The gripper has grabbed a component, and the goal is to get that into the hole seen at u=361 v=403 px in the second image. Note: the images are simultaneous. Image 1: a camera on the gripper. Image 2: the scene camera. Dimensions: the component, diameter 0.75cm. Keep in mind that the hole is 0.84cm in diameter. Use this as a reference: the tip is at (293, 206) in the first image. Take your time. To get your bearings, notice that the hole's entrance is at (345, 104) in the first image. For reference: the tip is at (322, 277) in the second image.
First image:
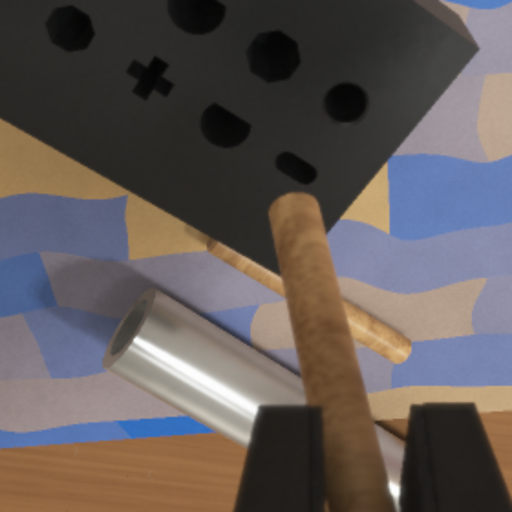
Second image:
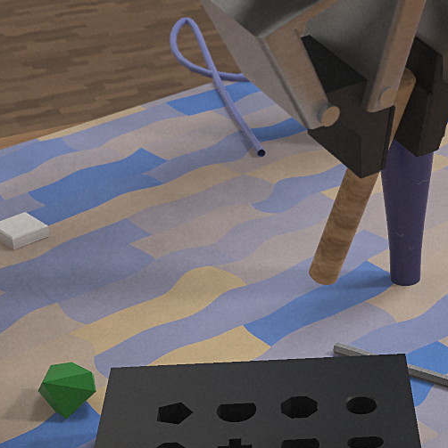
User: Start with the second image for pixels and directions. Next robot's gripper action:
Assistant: Tilt the component's back end 18.4° to the left and 9.3° further from the camera, pivoting on its tip. Shift the component 9 mm to the right and 5 mm further from the camera. Then guide it straight in.
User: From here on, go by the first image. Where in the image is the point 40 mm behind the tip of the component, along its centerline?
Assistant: (350, 457)
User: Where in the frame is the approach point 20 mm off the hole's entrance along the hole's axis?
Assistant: (352, 148)
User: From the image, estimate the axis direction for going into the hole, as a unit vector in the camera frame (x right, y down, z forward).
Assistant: [-0.02, -0.49, 0.87]
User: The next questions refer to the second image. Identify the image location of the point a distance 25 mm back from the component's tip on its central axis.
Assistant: (352, 198)
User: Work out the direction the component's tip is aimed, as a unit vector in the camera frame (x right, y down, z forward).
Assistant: [-0.31, 0.72, 0.62]
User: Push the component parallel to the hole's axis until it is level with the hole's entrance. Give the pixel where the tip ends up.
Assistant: (327, 416)
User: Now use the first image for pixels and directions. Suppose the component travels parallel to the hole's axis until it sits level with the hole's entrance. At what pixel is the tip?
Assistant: (292, 97)
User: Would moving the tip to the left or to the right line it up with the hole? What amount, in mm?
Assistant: right, 10 mm
